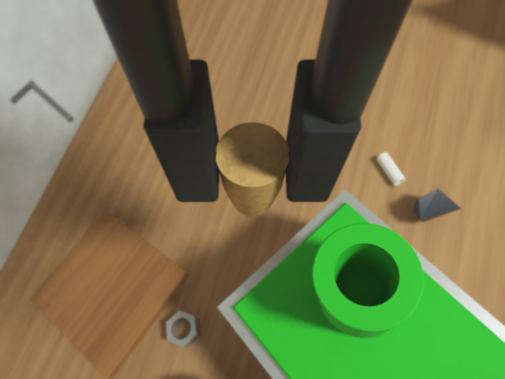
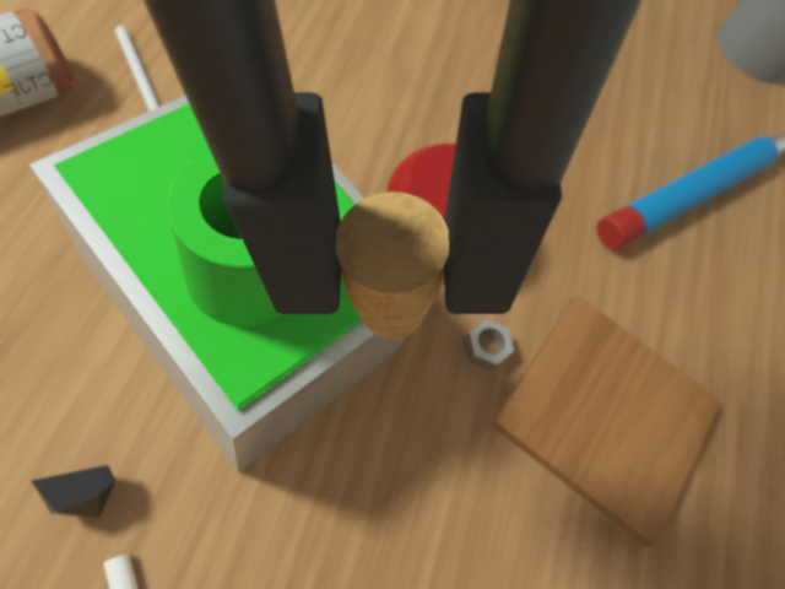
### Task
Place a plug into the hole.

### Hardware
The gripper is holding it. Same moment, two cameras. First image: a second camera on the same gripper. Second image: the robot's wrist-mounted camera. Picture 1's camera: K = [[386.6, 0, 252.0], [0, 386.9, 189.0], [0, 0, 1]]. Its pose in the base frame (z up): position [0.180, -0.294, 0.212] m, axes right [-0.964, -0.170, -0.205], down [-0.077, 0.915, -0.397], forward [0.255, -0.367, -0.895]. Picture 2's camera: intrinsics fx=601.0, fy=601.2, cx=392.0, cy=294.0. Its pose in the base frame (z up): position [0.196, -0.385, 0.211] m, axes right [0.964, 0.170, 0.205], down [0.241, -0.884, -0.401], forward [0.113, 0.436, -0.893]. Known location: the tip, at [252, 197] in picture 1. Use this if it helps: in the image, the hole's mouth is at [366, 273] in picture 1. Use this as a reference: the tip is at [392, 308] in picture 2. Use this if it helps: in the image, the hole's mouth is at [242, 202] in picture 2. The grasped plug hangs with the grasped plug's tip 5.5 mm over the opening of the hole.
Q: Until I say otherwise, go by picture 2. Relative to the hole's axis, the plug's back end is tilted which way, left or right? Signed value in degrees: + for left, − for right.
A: +12

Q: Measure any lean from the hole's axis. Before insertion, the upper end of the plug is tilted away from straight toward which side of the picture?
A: Left

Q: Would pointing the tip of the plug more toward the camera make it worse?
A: No

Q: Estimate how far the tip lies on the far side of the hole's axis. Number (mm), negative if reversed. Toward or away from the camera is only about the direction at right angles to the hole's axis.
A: -20.1

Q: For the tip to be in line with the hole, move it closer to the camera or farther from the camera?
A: farther

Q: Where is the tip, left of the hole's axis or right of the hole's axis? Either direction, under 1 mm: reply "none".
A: right

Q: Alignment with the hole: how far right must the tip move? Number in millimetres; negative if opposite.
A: -34.2
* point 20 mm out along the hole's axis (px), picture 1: [371, 256]
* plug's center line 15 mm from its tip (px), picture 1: [252, 175]
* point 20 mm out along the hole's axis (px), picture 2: [240, 144]
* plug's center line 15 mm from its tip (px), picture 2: [392, 275]
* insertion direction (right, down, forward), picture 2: [-0.21, 0.40, 0.89]
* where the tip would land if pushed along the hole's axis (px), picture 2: [387, 318]
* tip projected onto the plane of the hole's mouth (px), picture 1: [256, 203]

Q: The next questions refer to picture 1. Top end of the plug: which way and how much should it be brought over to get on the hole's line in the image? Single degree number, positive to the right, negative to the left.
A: -12°

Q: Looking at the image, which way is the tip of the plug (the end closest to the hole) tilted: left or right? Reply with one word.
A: left

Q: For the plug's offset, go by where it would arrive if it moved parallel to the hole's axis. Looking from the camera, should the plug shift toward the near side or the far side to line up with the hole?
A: Near side
